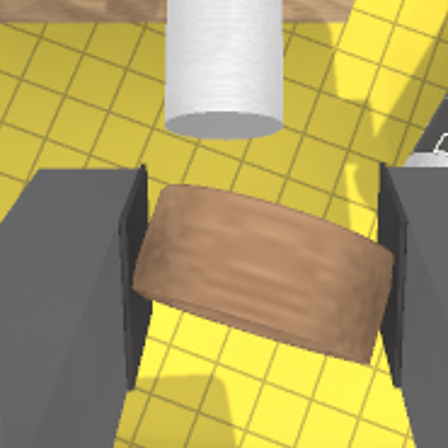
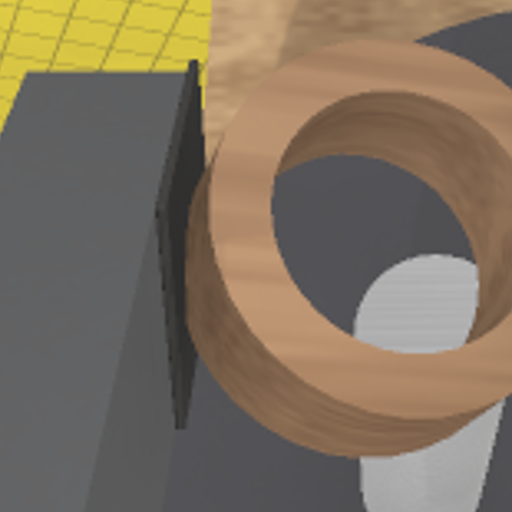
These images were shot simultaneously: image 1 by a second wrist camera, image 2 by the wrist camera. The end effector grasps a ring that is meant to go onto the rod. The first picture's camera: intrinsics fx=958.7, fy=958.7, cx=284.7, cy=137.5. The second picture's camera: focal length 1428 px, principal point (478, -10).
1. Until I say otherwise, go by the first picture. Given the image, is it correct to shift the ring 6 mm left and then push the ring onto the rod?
No. Swing the ring's back end 17 degrees right, pivoting on its leading end. Then make that move, and guide it straight on.
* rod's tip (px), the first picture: (224, 126)
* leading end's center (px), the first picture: (279, 226)
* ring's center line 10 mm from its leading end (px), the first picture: (250, 320)
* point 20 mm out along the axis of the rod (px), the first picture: (223, 320)
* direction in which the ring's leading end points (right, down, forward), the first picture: [0.29, -0.93, 0.24]
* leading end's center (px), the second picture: (359, 271)
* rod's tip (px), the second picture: (436, 332)
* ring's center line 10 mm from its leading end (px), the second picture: (404, 220)
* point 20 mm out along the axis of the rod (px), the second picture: (446, 230)
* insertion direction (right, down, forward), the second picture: [-0.06, 0.53, 0.85]
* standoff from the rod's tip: 10 mm
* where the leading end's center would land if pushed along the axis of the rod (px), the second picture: (361, 321)
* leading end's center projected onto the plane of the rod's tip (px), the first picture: (278, 128)
